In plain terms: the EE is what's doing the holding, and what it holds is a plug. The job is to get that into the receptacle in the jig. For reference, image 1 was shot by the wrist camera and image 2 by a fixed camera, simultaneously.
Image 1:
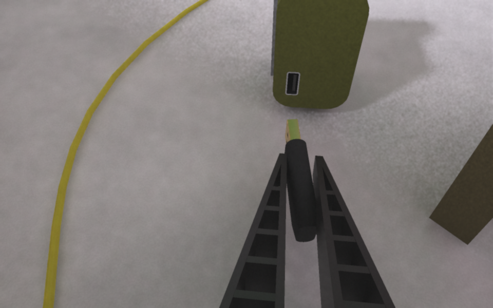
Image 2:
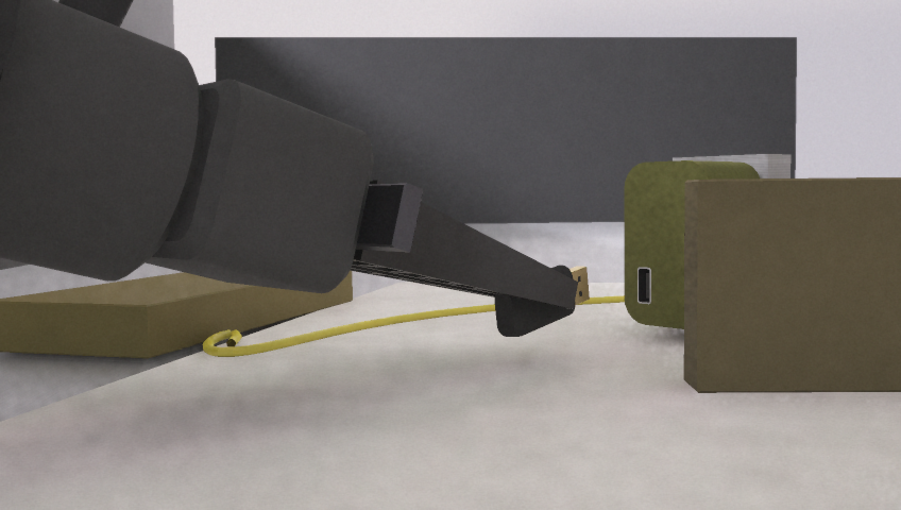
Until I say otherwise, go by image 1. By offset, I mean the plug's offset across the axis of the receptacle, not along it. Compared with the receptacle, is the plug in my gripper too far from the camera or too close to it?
It's too close to the camera.

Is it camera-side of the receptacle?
Yes.
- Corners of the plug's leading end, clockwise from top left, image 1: [286, 119], [297, 118], [295, 136], [284, 136]

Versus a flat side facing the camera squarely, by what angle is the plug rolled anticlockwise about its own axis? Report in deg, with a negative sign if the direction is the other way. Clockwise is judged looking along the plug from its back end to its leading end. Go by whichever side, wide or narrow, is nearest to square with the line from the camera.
-10
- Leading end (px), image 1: [291, 127]
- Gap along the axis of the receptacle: 35.2 mm
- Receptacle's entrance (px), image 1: [292, 83]
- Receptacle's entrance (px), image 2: [644, 285]
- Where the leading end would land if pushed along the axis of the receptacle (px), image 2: [644, 276]
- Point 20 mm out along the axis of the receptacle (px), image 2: [610, 289]

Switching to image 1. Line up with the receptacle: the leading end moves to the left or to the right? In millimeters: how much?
0.0 mm
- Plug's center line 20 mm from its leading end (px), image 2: [551, 295]

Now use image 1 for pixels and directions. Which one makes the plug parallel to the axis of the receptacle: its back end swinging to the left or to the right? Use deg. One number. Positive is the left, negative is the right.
8

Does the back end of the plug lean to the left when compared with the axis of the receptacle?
No
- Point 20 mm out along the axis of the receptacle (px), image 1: [291, 110]
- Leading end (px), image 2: [583, 282]
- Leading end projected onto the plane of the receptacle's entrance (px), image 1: [292, 78]

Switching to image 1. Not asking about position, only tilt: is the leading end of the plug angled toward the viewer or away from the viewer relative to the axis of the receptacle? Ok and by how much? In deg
8° toward

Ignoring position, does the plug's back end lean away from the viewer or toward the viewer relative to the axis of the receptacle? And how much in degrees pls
8° away

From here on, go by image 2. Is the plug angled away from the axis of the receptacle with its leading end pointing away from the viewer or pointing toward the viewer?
Away

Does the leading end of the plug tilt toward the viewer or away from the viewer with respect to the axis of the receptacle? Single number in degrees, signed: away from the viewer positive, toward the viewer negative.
7
